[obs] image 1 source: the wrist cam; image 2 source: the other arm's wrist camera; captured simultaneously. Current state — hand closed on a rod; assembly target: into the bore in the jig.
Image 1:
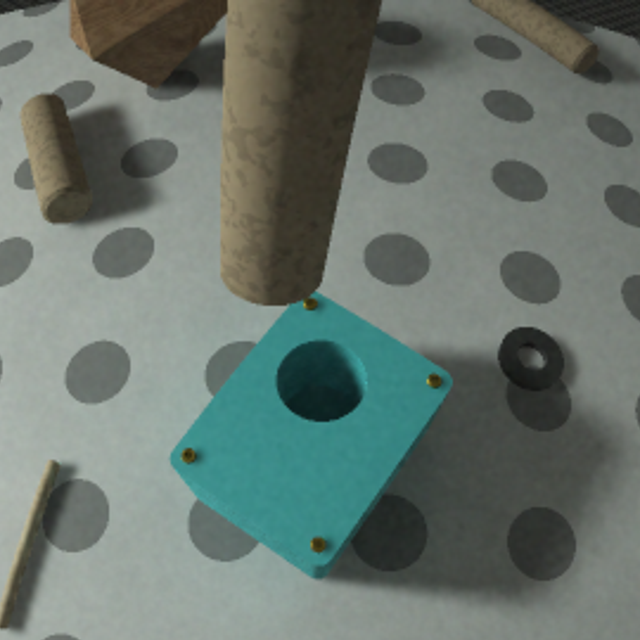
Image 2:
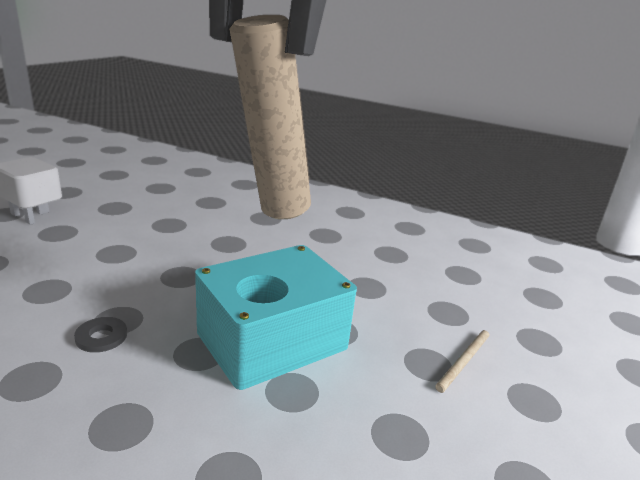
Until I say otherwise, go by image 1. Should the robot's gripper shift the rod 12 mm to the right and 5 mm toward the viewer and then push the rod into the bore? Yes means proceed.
No. Swing the rod's tail end 6.8° to the left and 10.8° toward the viewer, pivoting on its lower end. Then make that move, and guide it straight in.
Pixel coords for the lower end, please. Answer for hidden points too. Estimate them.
[271, 274]
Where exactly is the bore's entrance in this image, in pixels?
[321, 379]
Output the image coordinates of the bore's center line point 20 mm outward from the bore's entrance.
[322, 351]
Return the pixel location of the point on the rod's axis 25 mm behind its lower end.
[279, 192]
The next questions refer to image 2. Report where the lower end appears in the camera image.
[286, 208]
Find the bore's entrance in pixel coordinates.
[262, 288]
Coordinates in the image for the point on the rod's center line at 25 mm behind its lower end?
[279, 160]
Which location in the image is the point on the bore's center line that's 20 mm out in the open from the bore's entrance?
[264, 256]
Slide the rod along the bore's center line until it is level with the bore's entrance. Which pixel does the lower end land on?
[280, 298]
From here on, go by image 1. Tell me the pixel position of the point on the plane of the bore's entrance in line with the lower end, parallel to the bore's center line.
[280, 367]
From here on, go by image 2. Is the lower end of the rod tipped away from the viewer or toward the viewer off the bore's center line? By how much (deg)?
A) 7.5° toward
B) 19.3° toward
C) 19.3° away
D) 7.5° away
D
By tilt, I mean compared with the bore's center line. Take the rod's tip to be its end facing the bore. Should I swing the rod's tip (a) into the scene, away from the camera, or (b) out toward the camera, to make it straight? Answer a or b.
b
